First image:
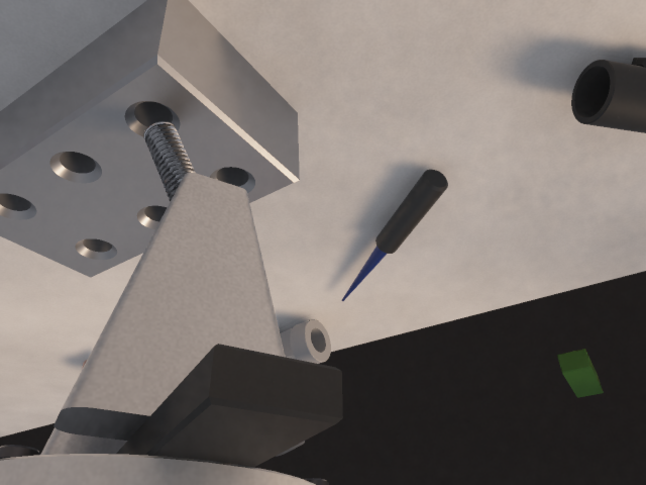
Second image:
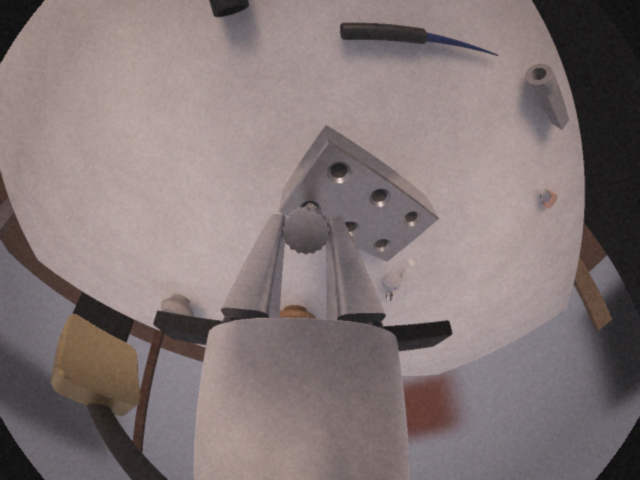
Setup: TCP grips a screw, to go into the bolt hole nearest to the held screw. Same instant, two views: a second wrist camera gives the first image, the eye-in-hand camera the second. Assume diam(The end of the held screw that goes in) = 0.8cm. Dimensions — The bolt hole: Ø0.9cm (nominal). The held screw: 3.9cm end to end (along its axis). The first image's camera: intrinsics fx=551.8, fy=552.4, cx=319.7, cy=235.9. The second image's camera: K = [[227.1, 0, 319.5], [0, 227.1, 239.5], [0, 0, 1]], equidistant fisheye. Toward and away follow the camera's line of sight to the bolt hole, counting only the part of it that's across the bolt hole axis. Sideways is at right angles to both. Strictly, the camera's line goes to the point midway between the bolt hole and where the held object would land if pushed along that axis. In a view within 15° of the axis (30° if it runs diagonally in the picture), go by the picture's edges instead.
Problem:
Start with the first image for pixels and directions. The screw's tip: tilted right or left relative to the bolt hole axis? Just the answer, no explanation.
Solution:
left

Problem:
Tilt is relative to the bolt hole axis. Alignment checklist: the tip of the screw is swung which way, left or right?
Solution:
left
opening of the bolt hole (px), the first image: [152, 121]
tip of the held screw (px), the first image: [159, 131]
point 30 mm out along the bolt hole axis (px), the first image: [134, 223]
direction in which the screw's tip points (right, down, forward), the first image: [-0.43, -0.83, 0.37]
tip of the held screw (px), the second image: [310, 209]
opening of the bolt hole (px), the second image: [310, 209]
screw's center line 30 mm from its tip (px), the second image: [307, 225]
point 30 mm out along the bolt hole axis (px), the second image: [309, 248]
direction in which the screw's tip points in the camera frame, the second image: [0.01, -0.36, 0.93]
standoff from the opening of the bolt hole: 2.7 mm
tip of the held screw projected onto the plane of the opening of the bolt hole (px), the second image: [310, 206]
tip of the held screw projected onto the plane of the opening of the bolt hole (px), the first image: [160, 123]

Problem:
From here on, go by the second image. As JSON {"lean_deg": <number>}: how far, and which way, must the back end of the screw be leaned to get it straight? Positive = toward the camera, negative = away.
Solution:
{"lean_deg": -24}

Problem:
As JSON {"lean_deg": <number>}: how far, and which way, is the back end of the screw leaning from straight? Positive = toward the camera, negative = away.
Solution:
{"lean_deg": 24}
